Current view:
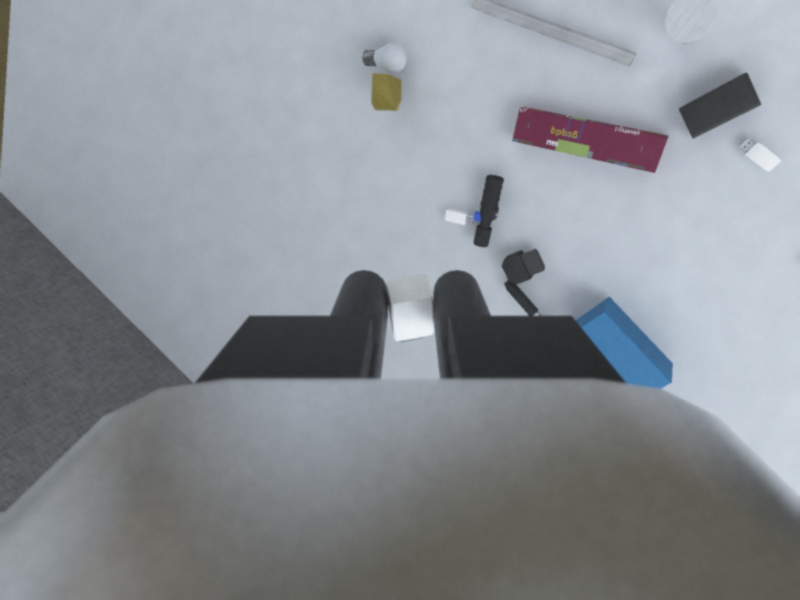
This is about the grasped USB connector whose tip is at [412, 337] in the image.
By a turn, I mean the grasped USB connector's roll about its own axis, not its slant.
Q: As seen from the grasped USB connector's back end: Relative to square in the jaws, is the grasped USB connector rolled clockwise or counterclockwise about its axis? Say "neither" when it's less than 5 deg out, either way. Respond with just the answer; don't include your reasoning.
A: Counterclockwise
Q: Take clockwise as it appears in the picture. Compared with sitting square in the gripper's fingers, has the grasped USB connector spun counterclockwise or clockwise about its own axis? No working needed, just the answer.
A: Counterclockwise
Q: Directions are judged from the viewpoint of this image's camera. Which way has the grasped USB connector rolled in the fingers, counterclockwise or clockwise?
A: Counterclockwise
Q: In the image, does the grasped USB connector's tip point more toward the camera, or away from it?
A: Away
